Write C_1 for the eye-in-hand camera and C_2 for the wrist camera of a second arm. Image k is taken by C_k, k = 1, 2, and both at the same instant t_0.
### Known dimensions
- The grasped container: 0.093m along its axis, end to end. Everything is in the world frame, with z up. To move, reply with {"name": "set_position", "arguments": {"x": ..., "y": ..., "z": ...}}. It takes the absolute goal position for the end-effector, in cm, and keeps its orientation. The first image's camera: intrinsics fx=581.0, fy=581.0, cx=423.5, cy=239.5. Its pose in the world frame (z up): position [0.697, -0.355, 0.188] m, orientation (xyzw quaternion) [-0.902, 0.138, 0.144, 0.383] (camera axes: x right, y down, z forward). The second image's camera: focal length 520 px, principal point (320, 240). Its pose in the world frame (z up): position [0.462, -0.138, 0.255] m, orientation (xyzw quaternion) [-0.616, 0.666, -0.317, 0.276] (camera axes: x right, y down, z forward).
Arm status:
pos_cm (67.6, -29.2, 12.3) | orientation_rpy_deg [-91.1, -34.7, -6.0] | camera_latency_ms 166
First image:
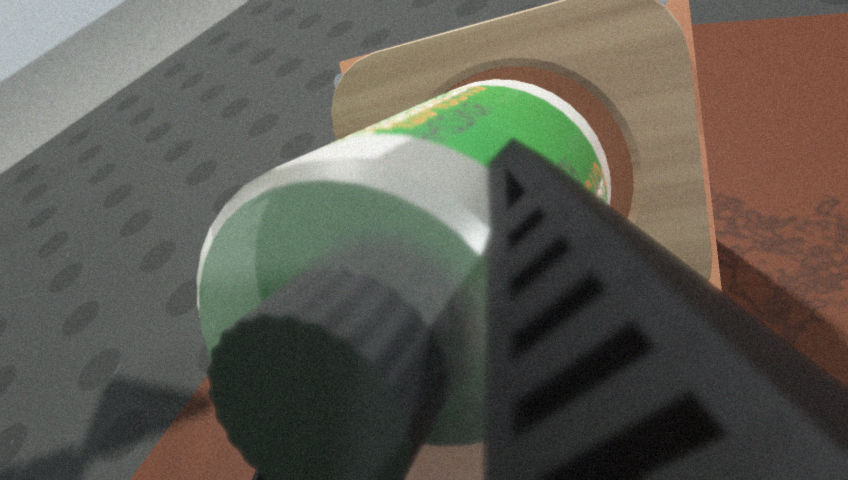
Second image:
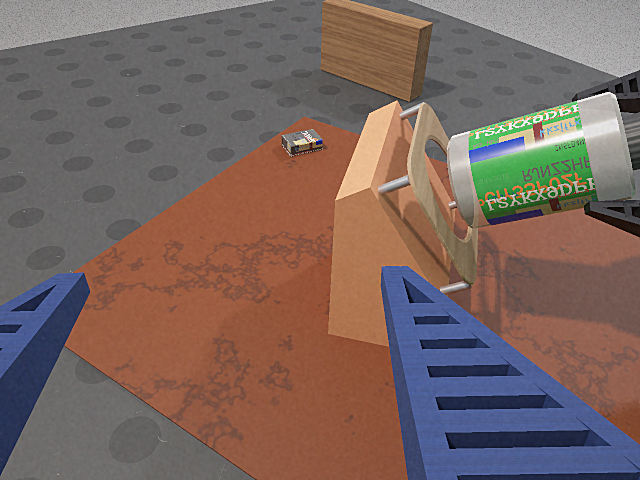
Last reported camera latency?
166 ms
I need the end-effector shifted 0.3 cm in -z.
{"name": "set_position", "arguments": {"x": 67.6, "y": -29.2, "z": 12.0}}
